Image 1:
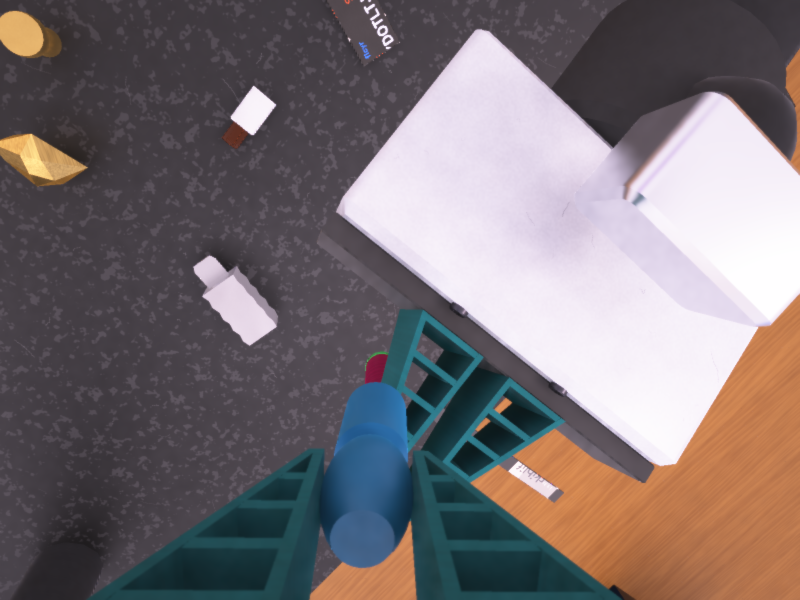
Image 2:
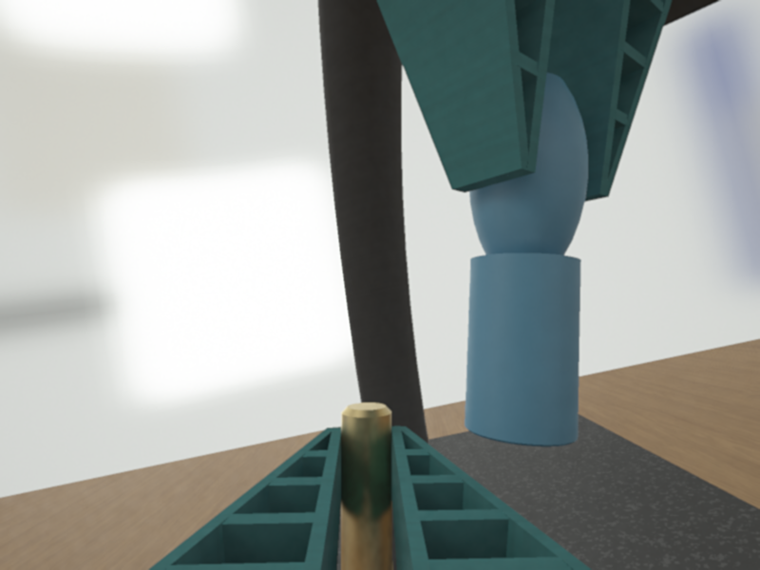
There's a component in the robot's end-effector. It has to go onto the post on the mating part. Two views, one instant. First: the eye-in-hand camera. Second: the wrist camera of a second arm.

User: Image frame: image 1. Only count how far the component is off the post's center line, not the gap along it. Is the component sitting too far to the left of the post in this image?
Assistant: Yes
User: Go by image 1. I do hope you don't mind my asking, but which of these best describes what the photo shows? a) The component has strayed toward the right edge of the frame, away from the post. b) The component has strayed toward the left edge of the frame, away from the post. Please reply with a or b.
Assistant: b
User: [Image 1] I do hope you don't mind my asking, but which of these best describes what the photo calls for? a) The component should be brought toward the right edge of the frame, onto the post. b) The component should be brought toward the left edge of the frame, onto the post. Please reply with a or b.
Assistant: a
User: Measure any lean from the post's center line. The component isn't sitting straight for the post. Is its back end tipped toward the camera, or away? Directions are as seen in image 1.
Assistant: Toward
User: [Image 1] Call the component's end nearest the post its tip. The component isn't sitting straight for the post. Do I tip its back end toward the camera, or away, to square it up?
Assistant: Away
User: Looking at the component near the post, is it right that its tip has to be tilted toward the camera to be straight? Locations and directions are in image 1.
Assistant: Yes
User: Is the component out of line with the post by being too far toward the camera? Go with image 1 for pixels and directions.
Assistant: Yes
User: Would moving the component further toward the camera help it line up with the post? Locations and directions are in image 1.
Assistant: No
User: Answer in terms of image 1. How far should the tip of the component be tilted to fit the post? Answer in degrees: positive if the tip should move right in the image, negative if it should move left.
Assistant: -2°
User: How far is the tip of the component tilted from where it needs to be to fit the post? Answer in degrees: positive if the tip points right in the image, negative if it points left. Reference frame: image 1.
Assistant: +2°
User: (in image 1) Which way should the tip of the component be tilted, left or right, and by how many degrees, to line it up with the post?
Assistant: Left, 2 degrees
